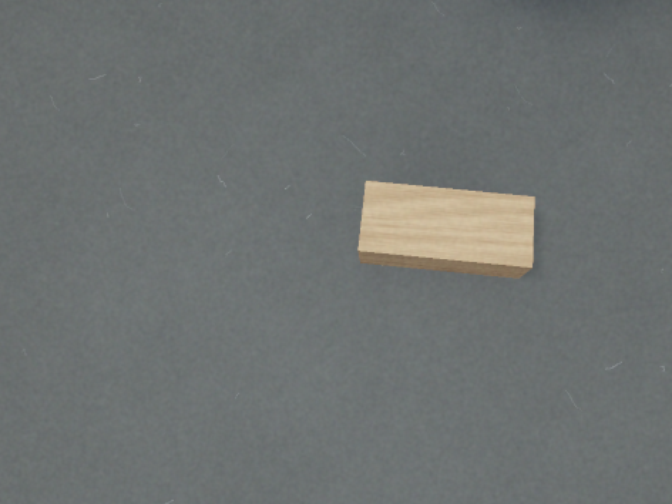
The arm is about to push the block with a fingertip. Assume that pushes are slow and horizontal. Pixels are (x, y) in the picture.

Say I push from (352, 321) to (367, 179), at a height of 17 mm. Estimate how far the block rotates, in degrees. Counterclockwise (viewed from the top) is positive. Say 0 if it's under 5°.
-49
